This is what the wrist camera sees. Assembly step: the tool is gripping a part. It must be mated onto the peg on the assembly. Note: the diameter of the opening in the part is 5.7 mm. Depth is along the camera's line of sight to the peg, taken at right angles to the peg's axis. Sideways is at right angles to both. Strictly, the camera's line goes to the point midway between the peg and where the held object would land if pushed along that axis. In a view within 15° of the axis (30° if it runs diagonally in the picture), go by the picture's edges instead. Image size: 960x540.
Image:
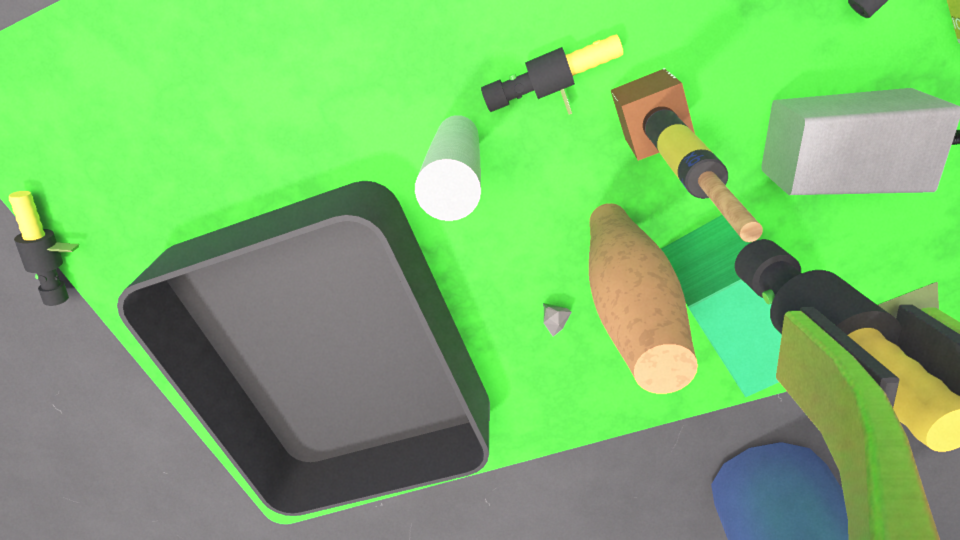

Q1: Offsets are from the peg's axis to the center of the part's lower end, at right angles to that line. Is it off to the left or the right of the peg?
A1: left

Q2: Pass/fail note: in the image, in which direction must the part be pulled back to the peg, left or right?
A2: Right

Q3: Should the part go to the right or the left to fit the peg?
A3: It should go to the right.

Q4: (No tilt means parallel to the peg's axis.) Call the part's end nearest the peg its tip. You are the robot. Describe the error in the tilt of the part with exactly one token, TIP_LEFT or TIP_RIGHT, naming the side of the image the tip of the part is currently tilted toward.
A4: TIP_LEFT

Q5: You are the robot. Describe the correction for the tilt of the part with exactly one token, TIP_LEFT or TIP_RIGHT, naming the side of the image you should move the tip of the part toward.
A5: TIP_RIGHT

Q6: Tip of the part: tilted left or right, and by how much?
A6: Left by 7°
